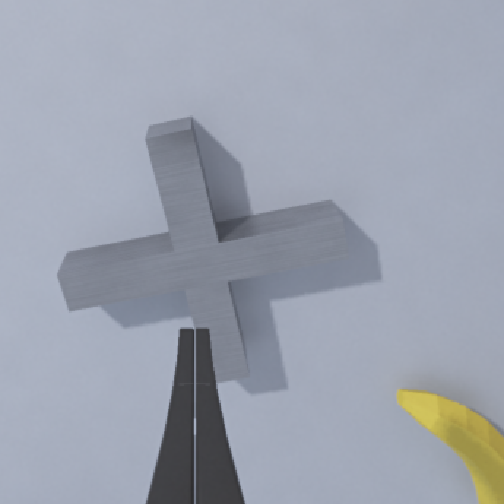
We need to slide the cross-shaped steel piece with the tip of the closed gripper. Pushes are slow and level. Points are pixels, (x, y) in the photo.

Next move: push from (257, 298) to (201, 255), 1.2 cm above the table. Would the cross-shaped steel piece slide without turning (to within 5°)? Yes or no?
Yes
